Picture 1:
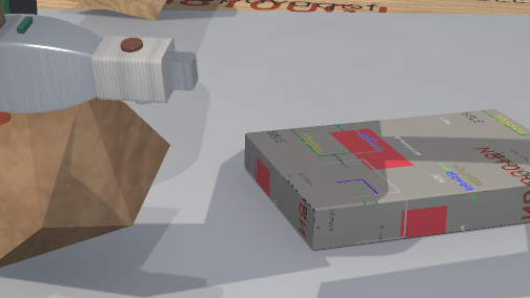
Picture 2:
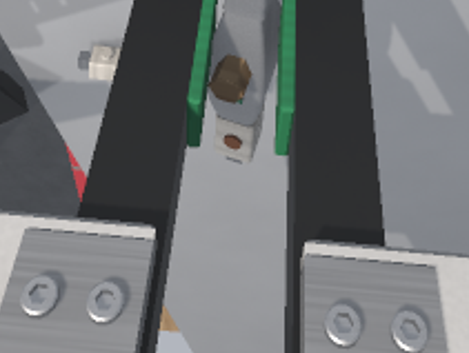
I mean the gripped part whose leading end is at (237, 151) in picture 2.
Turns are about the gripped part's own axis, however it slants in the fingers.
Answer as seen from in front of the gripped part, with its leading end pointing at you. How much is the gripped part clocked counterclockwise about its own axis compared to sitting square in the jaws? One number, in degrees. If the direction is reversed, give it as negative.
13.9
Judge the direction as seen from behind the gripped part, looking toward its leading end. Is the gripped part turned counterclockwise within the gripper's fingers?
no
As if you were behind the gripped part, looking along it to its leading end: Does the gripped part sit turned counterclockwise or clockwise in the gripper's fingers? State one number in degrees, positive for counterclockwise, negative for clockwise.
-13.9
